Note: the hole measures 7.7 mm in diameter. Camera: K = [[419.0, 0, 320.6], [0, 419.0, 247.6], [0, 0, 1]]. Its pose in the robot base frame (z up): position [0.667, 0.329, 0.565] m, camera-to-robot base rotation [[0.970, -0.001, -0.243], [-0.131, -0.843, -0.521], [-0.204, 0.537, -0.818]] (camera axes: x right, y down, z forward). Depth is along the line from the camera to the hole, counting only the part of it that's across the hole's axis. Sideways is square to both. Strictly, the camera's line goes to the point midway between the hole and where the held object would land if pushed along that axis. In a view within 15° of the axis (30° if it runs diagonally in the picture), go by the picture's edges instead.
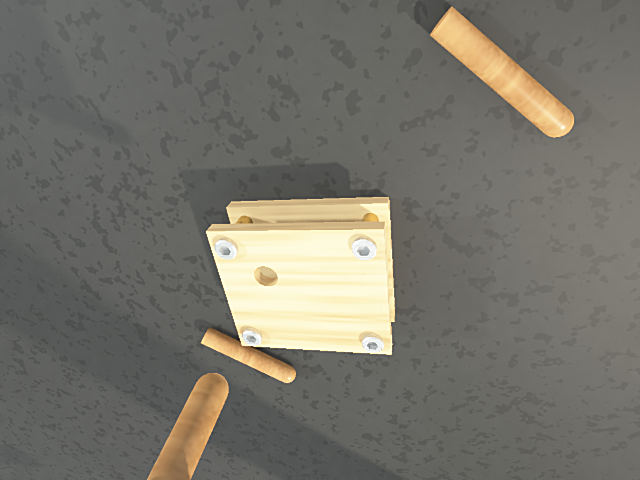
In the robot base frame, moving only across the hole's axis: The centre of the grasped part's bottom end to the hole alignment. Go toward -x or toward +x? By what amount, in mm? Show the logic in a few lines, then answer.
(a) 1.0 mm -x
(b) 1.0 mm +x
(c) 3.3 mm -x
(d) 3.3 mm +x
Move to the right ≈ -1.0 mm, along [0.84, -0.55, 0.00]
Move away from the viewer ≈ 4.4 mm, along [-0.55, -0.84, 0.00]
x: -1.0 × 0.84 + 4.4 × -0.55 = -3.3 mm
So: c
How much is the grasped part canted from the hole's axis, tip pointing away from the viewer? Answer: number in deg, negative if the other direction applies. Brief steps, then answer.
If it were straight, the grasped part would be seen about 56° from end-on
It's seen about 67° from end-on
Its back end leans 67 - 56 = 11° away from the viewer, so its tip points toward the viewer
So: -11
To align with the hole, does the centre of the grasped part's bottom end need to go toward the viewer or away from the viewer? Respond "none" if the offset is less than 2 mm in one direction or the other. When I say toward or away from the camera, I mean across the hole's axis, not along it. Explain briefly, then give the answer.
Tip at (218, 375), hole at (265, 276)
Gap along the axis ≈ 41.0 mm
Pushed straight in, it lands at (273, 268)
Its miss has a component of 11.1 px toward the viewer
Scale that way ≈ 2.51 px/mm
Offset = 11.1 / 2.51 = 4.4 mm
So: away
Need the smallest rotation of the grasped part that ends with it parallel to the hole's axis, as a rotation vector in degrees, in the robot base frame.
[-10, 5, 0]
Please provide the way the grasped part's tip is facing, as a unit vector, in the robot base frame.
[0.08, 0.18, -0.98]
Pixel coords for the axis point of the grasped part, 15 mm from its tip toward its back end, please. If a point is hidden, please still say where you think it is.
(185, 443)
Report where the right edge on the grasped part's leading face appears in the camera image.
(225, 378)
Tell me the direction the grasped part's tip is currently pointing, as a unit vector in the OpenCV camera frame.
[0.25, -0.68, 0.69]
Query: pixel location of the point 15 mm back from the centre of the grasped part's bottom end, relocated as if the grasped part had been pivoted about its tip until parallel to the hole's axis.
(186, 437)
